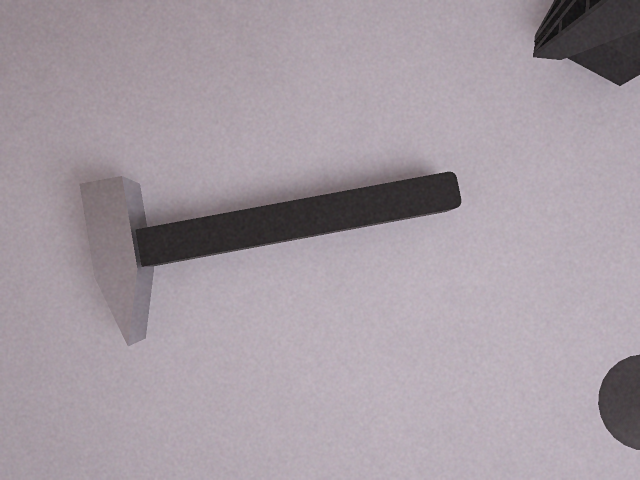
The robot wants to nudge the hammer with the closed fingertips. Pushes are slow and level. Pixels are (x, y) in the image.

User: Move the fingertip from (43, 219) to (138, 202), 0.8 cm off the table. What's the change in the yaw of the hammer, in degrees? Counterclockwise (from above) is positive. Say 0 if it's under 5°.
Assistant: -30
